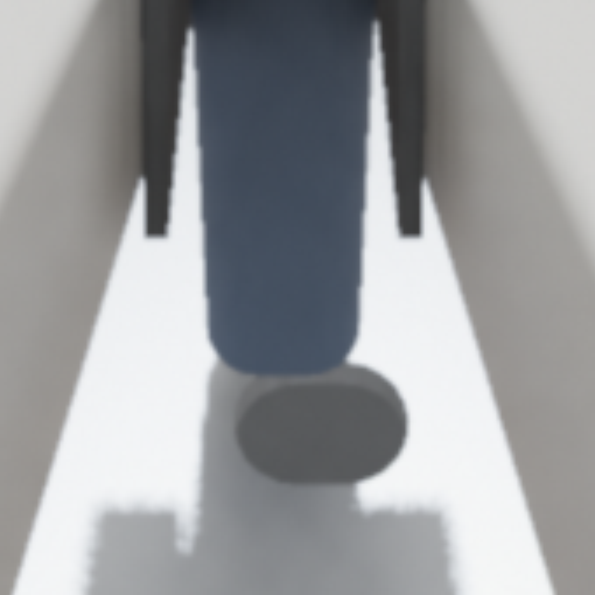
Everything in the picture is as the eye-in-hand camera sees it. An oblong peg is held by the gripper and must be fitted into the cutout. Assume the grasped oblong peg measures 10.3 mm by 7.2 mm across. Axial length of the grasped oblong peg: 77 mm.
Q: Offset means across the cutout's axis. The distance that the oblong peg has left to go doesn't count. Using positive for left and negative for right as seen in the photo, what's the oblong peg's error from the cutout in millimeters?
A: +2.6 mm
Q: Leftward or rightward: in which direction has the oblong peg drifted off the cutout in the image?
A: Leftward
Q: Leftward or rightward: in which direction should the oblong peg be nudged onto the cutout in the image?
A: Rightward
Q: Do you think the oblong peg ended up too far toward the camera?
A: No
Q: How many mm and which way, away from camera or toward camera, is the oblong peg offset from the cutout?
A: 4.0 mm away from the camera.
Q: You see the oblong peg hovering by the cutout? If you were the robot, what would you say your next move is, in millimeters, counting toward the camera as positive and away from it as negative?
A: +4.0 mm
